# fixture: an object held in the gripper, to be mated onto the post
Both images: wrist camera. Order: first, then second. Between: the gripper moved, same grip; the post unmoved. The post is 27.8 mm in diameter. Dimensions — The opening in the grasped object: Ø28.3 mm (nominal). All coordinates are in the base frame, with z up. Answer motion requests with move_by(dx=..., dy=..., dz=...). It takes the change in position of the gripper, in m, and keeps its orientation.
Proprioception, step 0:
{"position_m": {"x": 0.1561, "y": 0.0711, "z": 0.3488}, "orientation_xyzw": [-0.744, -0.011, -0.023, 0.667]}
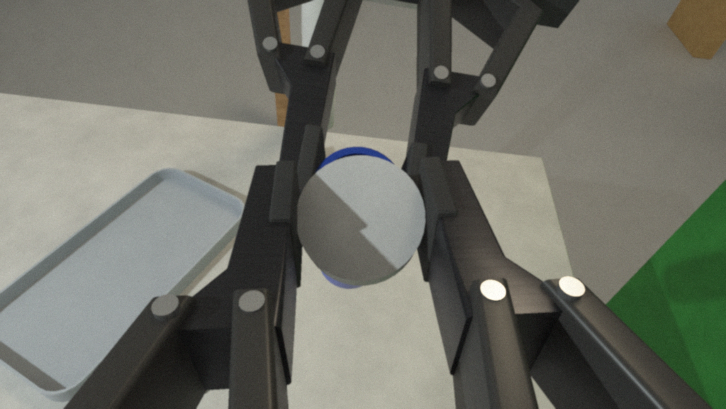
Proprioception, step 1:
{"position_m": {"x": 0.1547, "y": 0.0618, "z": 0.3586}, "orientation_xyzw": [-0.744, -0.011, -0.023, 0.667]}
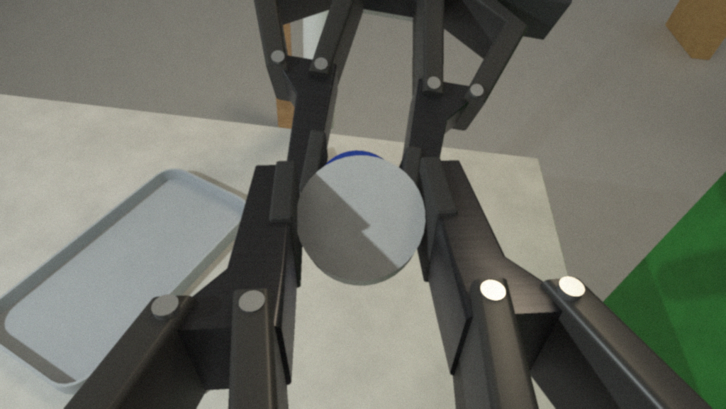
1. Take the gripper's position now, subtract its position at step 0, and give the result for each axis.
{"x": -0.0014, "y": -0.0093, "z": 0.0098}
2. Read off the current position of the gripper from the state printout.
{"x": 0.1547, "y": 0.0618, "z": 0.3586}
